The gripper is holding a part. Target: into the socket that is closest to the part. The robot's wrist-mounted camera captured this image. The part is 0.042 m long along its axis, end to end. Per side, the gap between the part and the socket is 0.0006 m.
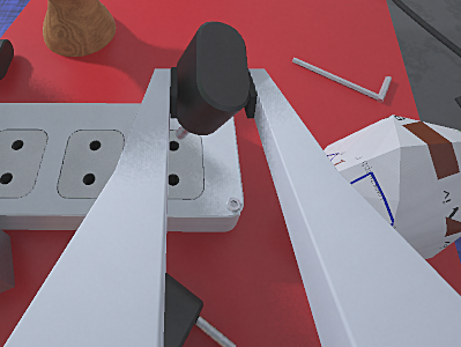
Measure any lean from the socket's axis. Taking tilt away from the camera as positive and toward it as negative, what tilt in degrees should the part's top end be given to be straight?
+10°
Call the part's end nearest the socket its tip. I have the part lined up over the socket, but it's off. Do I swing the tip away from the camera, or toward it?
Toward the camera.
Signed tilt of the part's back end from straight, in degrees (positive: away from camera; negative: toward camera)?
-10°
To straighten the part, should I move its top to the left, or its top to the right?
Top to the left
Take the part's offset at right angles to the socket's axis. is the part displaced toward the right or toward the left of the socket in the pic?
toward the right
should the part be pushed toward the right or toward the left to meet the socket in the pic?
toward the left
